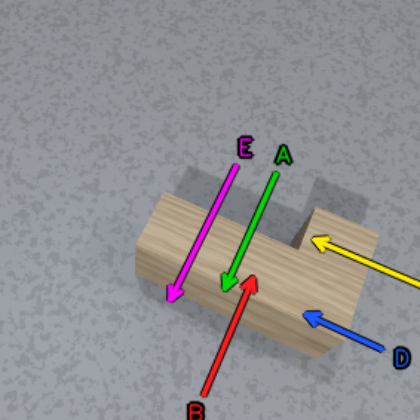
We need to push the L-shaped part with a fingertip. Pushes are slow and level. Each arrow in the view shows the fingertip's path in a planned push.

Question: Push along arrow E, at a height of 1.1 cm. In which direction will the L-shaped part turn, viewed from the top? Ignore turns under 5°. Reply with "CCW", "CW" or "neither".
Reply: CCW
